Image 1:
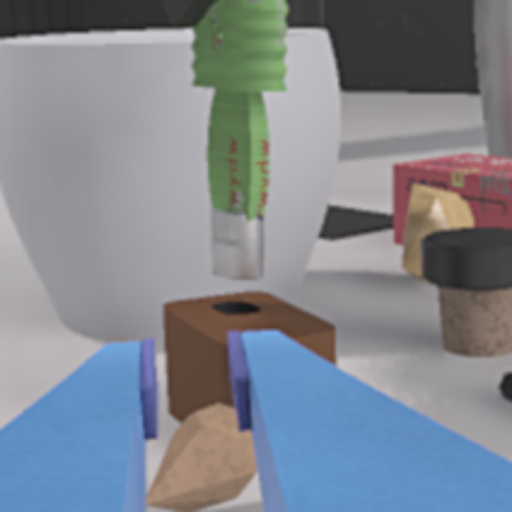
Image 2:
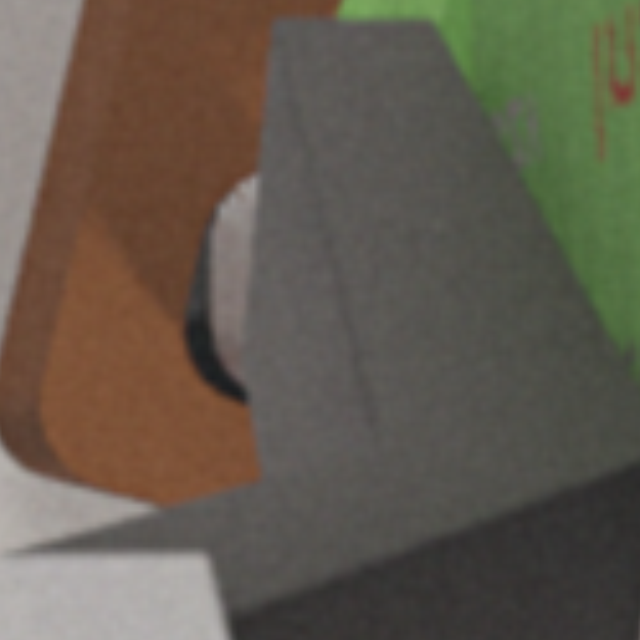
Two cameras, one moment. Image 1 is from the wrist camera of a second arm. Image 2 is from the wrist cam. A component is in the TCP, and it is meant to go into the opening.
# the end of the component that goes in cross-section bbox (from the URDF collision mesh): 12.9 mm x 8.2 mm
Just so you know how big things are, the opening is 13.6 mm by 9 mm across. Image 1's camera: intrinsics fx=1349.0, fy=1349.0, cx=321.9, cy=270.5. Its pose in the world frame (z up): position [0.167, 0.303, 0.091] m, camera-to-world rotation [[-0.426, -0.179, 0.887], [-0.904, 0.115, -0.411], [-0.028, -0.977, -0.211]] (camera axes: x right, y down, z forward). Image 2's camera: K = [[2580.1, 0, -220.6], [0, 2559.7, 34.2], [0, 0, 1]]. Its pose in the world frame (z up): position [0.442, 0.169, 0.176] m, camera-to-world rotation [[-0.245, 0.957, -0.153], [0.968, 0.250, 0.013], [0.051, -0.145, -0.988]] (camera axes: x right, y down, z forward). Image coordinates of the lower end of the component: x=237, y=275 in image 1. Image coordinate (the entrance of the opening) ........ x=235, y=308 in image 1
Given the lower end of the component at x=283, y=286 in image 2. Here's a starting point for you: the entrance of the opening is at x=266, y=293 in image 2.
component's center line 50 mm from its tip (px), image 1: x=238, y=34
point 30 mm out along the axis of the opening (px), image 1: x=230, y=167
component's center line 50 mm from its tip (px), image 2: x=548, y=205
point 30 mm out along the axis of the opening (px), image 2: x=415, y=264
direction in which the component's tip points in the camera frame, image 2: [-0.01, 0.16, 0.99]
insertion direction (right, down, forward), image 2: [-0.05, 0.15, 0.99]
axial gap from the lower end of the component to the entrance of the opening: 7.0 mm
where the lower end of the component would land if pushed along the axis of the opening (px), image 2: x=254, y=291
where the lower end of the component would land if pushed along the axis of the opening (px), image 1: x=238, y=307

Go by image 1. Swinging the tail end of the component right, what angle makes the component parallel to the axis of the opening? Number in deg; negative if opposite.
-3

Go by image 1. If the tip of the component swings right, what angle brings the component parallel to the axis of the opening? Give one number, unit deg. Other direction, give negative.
3

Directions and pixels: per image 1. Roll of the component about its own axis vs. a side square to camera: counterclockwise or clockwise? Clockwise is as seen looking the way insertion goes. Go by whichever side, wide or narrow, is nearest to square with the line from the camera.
counterclockwise

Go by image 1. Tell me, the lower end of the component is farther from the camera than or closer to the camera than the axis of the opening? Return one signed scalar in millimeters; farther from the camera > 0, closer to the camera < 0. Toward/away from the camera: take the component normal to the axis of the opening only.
0.4

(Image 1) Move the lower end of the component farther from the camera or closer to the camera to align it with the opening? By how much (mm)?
closer, 0.4 mm

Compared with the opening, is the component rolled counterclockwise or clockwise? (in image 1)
counterclockwise

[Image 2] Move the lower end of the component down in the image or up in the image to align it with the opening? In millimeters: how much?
down, 0.1 mm
